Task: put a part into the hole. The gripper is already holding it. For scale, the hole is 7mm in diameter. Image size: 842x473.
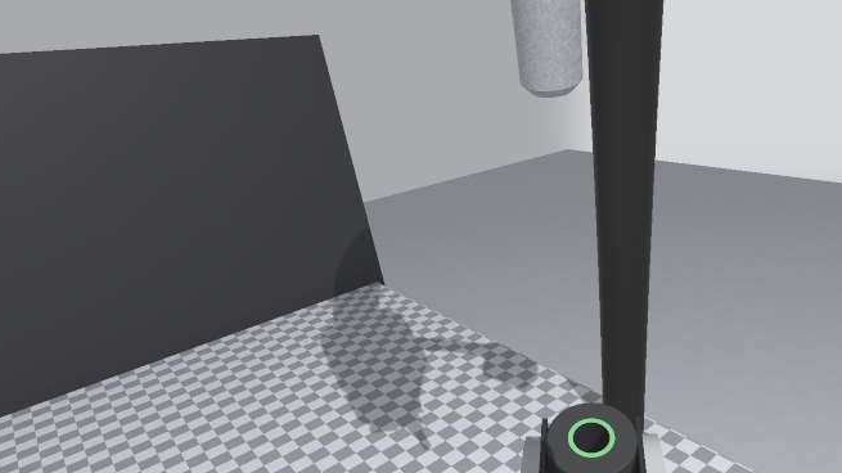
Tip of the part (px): (552,89)
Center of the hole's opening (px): (591,437)
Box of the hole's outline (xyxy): [573, 422, 609, 453]
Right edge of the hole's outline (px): (609,436)
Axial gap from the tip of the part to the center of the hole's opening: 63 mm
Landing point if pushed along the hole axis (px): (575,438)
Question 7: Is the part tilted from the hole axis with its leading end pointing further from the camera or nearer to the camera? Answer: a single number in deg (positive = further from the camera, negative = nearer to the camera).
-0.9
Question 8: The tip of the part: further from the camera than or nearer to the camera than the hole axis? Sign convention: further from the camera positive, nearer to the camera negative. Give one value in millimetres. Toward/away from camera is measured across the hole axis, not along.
0
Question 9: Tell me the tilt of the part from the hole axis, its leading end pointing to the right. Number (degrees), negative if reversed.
0.4
